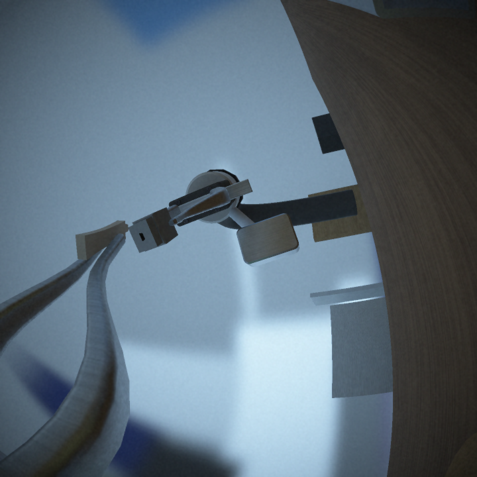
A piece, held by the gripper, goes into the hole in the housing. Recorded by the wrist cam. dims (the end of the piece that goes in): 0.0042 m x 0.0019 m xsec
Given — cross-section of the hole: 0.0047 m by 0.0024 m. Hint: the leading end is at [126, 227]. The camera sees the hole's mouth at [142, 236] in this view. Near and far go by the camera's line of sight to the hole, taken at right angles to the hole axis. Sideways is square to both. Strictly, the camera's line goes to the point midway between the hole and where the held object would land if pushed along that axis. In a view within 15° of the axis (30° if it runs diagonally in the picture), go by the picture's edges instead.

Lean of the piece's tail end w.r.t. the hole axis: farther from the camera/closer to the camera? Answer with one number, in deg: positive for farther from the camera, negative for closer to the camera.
-10.8

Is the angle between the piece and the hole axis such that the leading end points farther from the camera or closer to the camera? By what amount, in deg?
10.8 deg farther

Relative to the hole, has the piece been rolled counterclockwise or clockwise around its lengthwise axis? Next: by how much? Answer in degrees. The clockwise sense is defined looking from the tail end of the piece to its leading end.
Hard to tell from this view: probably between 33.0 deg clockwise and 5.0 deg counterclockwise. A closer look or another angle would help.

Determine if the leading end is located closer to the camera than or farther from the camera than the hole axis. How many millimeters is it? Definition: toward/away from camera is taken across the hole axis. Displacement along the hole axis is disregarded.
5.4 mm closer

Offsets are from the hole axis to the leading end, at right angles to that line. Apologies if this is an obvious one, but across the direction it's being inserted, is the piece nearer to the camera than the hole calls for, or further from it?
nearer

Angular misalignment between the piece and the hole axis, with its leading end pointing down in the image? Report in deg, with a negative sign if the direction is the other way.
1.0
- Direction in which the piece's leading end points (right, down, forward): [0.00, -0.22, 0.98]
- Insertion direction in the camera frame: [0.17, -0.30, 0.94]
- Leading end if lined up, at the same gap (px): [126, 246]
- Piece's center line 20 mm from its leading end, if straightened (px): [99, 241]
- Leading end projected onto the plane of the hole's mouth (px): [143, 220]
